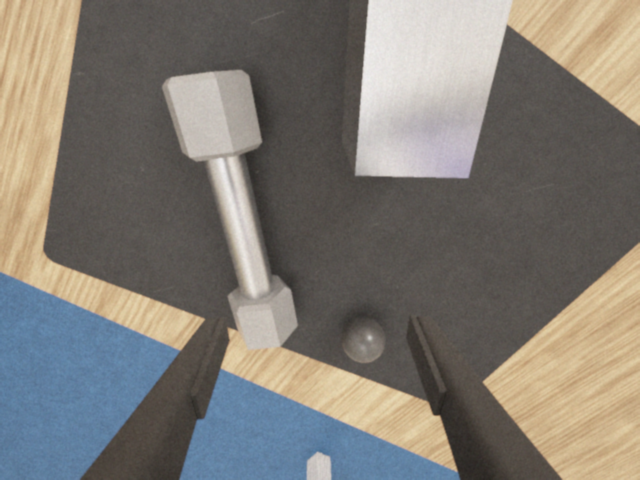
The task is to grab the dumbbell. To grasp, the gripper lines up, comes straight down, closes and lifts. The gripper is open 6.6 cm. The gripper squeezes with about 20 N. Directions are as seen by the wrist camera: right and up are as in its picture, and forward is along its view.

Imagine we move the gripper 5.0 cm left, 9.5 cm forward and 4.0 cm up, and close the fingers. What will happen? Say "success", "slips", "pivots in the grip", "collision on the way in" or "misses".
success
